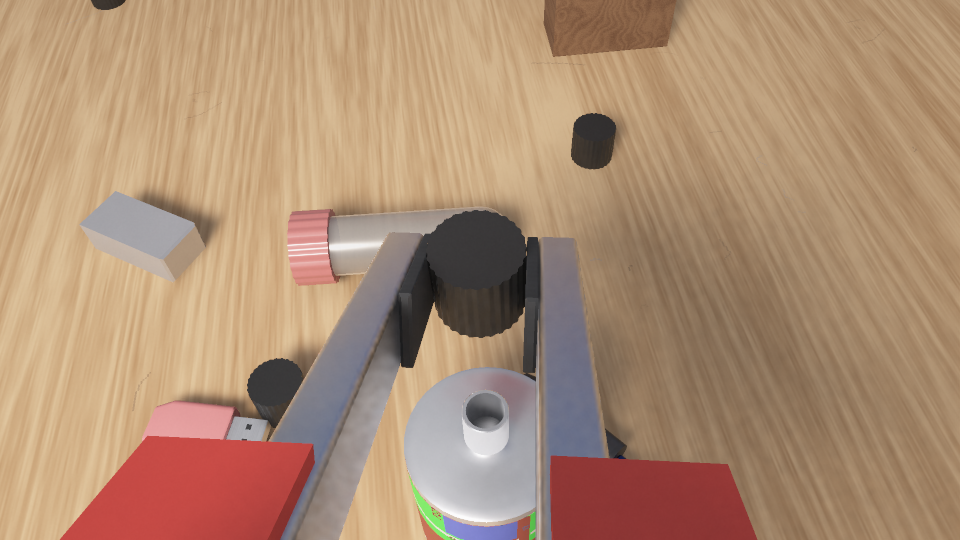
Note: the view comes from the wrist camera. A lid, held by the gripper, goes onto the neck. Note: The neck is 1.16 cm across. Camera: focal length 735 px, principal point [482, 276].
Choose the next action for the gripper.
Tilt the lid's tail end 2° to the far side, pivoting on its bottom. Move the lid 3.5 mm to the near side. Then push it straight on.
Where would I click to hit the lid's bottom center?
[480, 298]
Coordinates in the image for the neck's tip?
[485, 410]
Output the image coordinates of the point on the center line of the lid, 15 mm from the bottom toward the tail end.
[476, 253]
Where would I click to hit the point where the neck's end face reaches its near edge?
[486, 432]
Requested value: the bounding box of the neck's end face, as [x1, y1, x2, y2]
[461, 389, 509, 432]
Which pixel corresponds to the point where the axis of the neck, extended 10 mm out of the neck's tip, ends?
[484, 390]
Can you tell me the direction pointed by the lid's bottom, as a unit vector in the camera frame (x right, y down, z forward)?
[0.04, 0.58, 0.81]
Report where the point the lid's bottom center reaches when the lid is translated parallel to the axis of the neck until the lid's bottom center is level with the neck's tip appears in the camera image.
[485, 397]
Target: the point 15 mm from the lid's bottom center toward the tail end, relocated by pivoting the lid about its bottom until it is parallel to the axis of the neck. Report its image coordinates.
[478, 250]
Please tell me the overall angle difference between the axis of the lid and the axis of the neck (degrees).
2°
